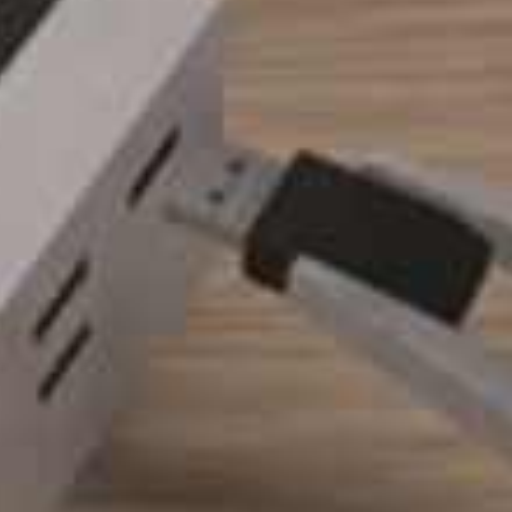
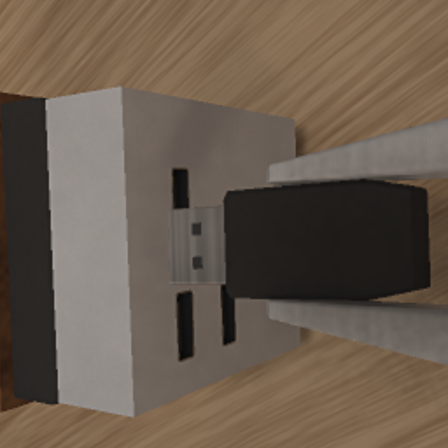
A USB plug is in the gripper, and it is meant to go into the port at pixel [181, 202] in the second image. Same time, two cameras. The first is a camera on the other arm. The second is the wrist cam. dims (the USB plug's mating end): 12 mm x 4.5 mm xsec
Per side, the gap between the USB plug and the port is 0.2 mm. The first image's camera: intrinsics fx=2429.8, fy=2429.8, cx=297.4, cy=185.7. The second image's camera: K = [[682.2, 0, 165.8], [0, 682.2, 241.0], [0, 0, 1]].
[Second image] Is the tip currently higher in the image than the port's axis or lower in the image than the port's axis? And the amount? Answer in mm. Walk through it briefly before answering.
Tip at (175, 246), port at (181, 202)
Gap along the axis ≈ 8.6 mm
Pushed straight in, it lands at (134, 246)
Its miss has a component of 43.3 px down in the image
Scale that way ≈ 5.58 px/mm
Offset = 43.3 / 5.58 = 7.8 mm
Answer: 7.8 mm lower
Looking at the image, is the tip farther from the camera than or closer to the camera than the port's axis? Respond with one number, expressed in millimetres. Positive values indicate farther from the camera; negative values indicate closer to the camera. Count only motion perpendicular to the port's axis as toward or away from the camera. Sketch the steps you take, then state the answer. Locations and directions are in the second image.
The second image: tip at (175, 246), port at (181, 202)
The first image: tip at (183, 174), port at (153, 167)
Let g be the gap along the axis, d the offset away from the second image's camera, and s the offset downward in the second image
s ≈ 7.8 mm
In the second image it looks -1.1 mm out along the axis: 0.82 g + 0.57 d - 0.02 s = -1.1
In the first image it looks -0.9 mm across the axis (down is positive): 0.53 d + 0.85 s = -0.9
Solving: g = 8.7 mm, d = -14.2 mm
Answer: -14.2
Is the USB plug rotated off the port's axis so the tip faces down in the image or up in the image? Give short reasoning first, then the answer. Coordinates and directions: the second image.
Tip at (175, 246)
30 mm back along its center line: (353, 240)
If it were straight, that would be at (353, 248)
The difference has a component of 7.9 px up in the image
At about 7.27 px/mm, that's 7.9 / 7.27 = 1.1 mm
Its back end leans asin(1.1 / 30) = 2° that way, so its tip points down in the image
Answer: Down
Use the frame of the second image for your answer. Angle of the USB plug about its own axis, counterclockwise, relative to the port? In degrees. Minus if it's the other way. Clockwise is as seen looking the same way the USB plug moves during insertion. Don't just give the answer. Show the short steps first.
Across its tip, its midline runs from (174, 210) to (176, 283)
Matched to the port, that would run from (173, 210) to (178, 283)
So it's rolled about 4° clockwise
Answer: -4
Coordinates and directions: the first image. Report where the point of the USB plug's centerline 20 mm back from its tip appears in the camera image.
(328, 237)
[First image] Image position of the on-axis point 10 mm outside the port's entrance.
(219, 199)
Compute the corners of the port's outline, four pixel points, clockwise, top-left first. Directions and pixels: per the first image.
(176, 123), (176, 144), (129, 212), (129, 191)
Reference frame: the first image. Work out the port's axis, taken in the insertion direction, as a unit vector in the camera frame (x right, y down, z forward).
[-0.88, -0.42, 0.23]
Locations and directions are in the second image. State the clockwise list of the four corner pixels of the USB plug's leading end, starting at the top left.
(166, 209), (182, 210), (184, 282), (168, 284)
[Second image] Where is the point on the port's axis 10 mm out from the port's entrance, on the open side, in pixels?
(227, 200)
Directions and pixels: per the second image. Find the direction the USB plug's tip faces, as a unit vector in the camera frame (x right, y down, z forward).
[-0.80, 0.03, 0.59]
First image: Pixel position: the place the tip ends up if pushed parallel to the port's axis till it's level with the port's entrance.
(123, 145)
